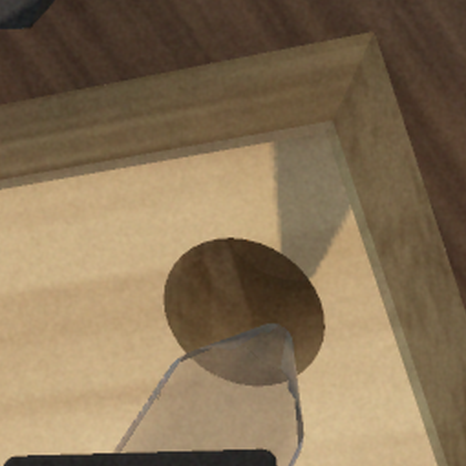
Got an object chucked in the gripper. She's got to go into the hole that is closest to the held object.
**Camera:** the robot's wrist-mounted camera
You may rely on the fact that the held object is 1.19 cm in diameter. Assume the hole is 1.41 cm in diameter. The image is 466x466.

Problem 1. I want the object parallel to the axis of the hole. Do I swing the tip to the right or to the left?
Left
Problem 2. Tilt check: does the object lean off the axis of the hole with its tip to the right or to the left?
Right
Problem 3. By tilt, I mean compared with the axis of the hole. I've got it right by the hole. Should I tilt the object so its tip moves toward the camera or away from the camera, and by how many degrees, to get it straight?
Tip away from the camera, 3°
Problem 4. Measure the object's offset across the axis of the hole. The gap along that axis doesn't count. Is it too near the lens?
Yes
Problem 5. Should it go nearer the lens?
No
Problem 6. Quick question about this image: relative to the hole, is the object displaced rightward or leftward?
It's displaced rightward.
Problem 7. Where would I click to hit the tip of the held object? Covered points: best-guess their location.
(275, 339)
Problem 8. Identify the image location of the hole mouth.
(243, 312)
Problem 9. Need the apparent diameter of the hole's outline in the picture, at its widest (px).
169
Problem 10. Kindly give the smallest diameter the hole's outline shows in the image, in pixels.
138
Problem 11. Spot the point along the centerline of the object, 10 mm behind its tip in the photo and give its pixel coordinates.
(233, 410)
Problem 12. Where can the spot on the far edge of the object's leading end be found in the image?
(269, 352)
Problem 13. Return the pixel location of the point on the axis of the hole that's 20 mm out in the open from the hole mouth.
(176, 455)
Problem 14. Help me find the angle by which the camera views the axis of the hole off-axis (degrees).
35
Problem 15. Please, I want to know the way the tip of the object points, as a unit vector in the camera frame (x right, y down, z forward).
[0.40, -0.29, 0.87]
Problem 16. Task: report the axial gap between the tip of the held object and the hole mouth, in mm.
3
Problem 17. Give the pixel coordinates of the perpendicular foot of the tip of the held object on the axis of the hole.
(233, 332)
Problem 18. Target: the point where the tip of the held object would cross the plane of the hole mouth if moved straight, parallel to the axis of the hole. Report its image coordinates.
(284, 318)
